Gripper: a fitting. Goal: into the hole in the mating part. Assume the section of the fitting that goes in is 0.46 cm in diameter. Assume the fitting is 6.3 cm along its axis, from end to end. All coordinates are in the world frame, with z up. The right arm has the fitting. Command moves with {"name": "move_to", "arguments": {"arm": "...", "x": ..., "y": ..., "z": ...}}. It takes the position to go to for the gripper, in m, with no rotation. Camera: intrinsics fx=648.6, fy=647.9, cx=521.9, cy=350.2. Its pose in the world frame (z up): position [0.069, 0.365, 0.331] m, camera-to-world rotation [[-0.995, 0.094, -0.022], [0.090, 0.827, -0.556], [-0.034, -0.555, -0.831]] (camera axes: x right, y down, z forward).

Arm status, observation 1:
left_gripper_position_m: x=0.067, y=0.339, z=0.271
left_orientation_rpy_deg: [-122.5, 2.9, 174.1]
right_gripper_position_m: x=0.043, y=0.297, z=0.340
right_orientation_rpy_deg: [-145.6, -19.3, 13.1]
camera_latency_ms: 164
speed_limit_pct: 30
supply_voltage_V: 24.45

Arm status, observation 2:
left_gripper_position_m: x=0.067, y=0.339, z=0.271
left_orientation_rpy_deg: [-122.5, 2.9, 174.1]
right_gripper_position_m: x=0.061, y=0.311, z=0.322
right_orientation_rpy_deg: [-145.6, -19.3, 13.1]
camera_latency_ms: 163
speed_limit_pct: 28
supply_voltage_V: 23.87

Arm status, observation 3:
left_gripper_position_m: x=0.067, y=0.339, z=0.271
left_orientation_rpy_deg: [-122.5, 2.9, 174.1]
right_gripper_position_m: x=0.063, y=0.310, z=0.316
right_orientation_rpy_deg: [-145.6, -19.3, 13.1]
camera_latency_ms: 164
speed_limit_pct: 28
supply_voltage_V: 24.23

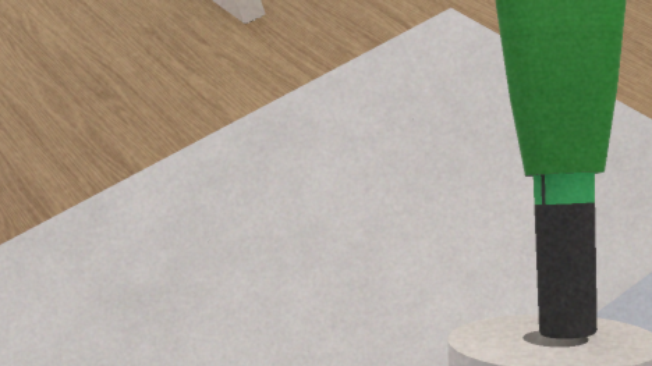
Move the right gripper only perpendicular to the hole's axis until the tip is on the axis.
{"name": "move_to", "arguments": {"arm": "right", "x": 0.064, "y": 0.310, "z": 0.316}}
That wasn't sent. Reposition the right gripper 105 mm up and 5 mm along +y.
{"name": "move_to", "arguments": {"arm": "right", "x": 0.063, "y": 0.315, "z": 0.421}}
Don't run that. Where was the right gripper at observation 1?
x=0.043, y=0.297, z=0.340
